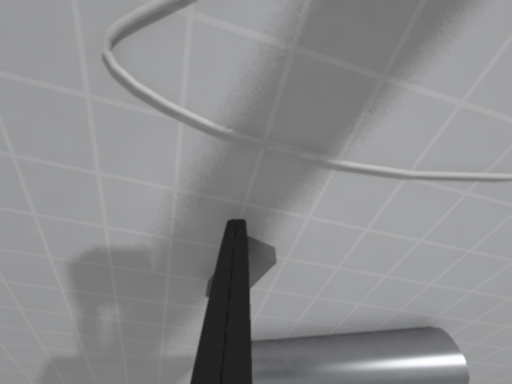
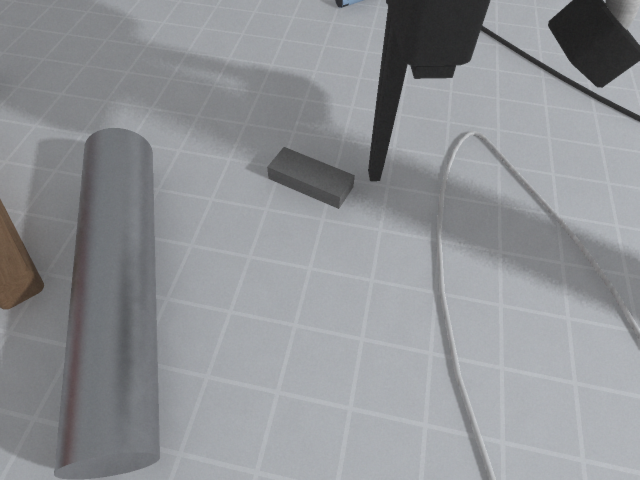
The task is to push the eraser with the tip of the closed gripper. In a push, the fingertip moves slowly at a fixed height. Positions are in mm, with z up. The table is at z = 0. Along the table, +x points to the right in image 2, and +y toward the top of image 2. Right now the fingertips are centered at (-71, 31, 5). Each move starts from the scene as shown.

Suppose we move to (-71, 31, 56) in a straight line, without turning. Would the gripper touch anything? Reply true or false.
false

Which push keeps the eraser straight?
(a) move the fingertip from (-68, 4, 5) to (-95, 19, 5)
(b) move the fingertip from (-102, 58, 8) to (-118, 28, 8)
(a)

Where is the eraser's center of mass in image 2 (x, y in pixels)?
(310, 177)

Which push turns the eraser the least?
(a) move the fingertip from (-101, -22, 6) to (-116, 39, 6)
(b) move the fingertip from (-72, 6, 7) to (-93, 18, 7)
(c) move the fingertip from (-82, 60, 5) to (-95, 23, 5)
(b)

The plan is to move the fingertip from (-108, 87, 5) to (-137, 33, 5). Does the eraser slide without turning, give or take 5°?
No

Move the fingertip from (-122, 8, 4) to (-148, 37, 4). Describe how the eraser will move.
It slides, and turns clockwise by about 10° (seen from above).
